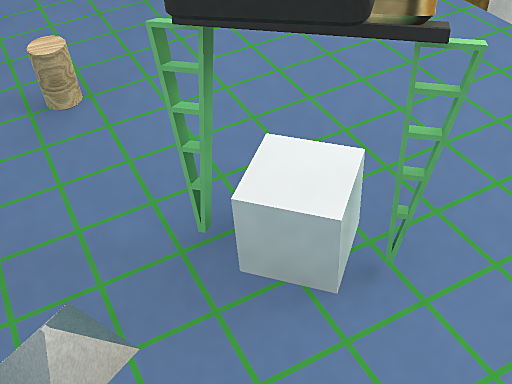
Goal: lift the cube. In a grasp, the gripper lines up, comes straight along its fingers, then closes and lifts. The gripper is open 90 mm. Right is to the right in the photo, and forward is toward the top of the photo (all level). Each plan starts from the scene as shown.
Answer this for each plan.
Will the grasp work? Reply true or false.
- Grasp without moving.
true
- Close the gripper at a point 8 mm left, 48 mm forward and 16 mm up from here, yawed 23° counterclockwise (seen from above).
false
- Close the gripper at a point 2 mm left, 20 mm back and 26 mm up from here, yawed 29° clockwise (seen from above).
false
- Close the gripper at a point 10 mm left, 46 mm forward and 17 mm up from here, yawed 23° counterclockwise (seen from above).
false
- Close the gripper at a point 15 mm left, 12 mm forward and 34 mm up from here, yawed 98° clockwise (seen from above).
true
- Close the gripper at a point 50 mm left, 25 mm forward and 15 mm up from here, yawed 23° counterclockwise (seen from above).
false
